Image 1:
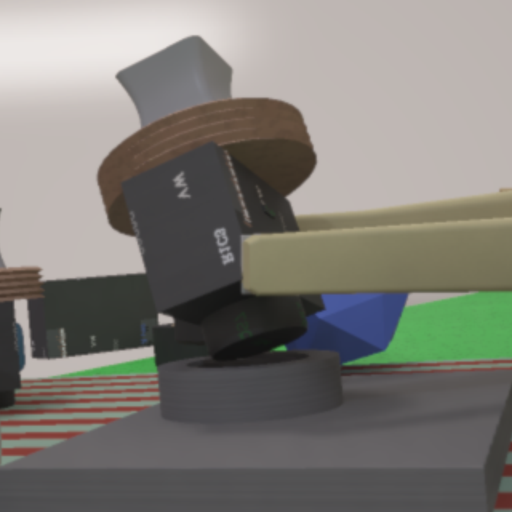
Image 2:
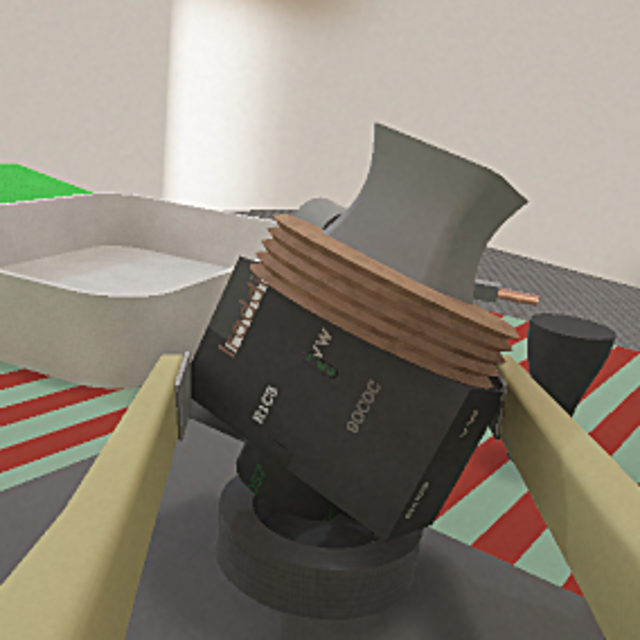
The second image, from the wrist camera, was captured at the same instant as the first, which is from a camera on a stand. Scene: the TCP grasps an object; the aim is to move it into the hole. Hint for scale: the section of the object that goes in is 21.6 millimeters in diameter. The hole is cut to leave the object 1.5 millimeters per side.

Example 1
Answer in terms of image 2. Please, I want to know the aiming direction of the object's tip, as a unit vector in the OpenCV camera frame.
[-0.43, 0.87, 0.24]
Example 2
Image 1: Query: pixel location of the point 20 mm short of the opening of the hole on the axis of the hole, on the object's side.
(239, 267)
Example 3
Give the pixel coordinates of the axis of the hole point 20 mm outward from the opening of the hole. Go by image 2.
(335, 413)
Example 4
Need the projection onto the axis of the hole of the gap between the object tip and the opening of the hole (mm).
4 mm
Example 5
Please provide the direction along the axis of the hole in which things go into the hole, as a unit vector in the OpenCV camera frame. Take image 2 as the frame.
[-0.11, 0.92, 0.37]
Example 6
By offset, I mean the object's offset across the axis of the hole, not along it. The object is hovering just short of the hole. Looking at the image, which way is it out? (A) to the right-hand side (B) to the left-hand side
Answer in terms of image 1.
A
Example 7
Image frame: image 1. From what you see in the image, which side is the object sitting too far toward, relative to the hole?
The right
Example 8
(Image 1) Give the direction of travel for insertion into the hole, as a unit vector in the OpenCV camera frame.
[0.08, 1.00, 0.01]
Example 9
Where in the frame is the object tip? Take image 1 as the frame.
(260, 344)
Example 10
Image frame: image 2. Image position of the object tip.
(285, 489)
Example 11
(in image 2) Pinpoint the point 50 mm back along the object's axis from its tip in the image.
(410, 245)
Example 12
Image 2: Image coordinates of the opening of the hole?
(321, 508)
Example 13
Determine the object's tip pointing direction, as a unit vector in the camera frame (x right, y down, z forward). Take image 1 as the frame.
[0.27, 0.92, -0.28]
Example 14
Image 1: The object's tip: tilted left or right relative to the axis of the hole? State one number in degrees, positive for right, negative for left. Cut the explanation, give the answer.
12
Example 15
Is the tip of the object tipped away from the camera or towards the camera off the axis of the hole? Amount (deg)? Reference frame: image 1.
towards, 16 deg
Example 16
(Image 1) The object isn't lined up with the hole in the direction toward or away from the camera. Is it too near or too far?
Too near
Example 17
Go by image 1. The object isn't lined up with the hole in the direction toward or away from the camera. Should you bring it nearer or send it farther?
Farther
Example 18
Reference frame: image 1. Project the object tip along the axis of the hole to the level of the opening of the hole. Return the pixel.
(261, 361)
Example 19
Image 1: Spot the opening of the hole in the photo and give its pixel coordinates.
(247, 360)
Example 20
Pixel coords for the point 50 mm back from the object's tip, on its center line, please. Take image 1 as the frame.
(193, 132)
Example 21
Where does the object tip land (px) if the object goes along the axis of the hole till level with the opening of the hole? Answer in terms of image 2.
(283, 506)
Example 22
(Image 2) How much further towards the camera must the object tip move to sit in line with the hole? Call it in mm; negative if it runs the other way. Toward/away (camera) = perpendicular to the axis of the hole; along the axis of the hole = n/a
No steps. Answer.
-1
